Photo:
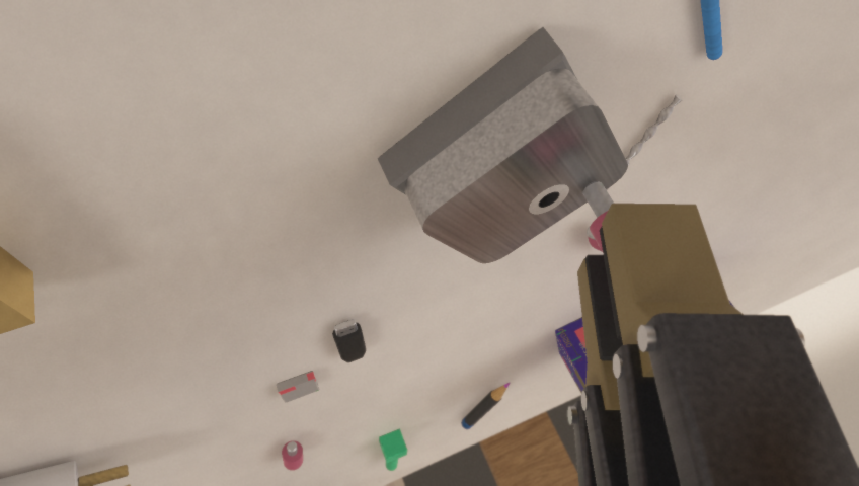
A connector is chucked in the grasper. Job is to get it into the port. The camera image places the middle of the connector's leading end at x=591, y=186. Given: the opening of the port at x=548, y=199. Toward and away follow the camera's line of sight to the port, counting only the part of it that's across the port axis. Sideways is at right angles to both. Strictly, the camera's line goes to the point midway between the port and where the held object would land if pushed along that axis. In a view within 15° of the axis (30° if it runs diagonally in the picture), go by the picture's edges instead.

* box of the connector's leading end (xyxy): [584, 181, 597, 191]
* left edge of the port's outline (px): x=538, y=206
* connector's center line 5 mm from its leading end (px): x=599, y=201
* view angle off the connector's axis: 63.2°
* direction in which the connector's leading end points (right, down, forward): [-0.32, -0.82, 0.48]
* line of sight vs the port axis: 63.9°
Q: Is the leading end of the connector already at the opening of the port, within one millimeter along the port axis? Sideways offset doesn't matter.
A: yes
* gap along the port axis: 0 mm
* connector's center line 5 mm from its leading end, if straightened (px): x=601, y=200
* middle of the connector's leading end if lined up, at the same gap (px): x=549, y=200
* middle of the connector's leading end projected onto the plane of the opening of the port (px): x=590, y=185
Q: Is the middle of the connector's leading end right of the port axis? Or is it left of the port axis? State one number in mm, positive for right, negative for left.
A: +11
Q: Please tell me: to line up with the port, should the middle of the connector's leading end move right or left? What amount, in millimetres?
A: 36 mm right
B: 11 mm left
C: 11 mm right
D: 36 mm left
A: B
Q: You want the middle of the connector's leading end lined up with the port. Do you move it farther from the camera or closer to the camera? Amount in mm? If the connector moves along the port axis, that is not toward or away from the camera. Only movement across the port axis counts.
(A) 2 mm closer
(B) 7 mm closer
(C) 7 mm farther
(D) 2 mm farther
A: B
